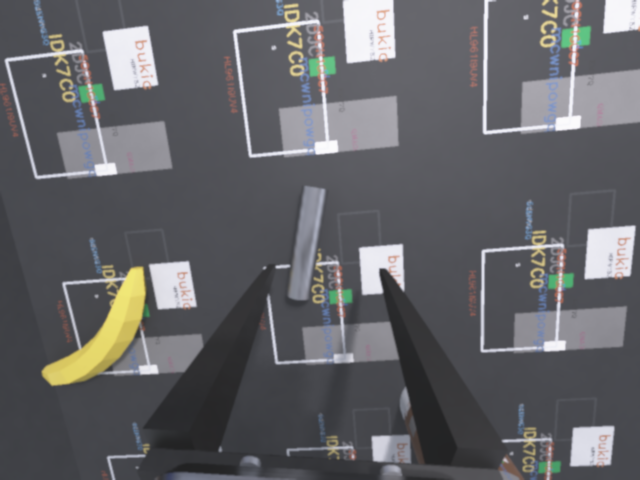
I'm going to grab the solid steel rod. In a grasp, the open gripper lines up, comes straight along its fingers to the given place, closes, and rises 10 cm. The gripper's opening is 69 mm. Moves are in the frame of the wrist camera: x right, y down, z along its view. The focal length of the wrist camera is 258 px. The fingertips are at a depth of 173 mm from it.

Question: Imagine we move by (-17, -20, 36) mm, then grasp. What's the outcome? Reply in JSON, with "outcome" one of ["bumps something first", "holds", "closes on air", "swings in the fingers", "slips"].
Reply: {"outcome": "holds"}
